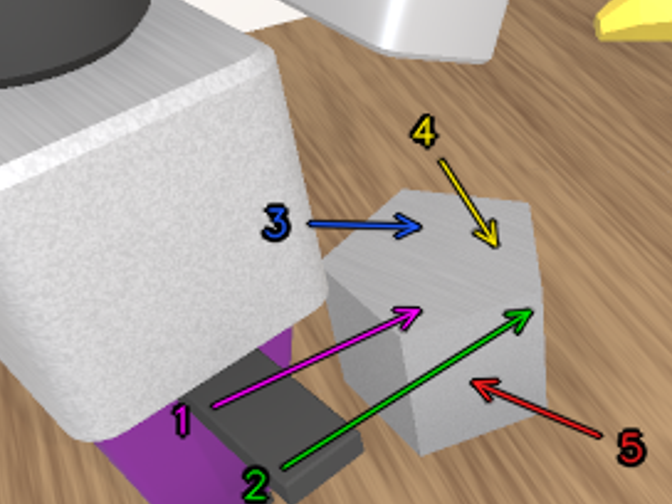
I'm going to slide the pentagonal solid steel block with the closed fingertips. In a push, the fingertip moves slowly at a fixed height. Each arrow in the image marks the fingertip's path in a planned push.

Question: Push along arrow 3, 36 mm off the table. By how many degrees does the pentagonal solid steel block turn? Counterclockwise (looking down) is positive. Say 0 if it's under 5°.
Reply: -21

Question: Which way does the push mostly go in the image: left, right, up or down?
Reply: right

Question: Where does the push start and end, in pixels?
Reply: From (310, 223) to (417, 226)
